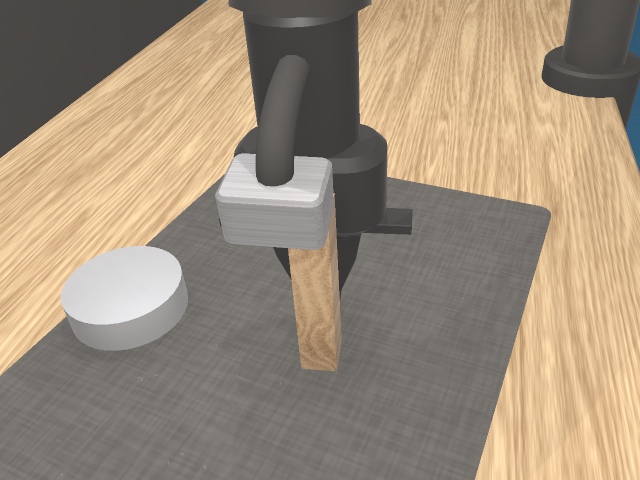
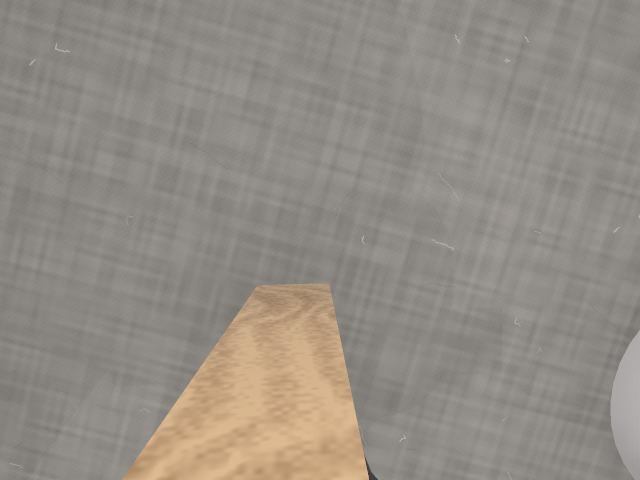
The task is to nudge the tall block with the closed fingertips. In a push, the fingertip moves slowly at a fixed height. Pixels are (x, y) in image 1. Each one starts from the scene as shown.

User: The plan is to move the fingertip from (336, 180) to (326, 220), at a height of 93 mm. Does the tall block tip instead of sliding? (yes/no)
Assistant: yes

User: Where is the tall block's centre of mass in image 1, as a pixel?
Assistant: (316, 287)

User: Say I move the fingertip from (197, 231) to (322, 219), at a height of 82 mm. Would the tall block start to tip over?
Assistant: Yes
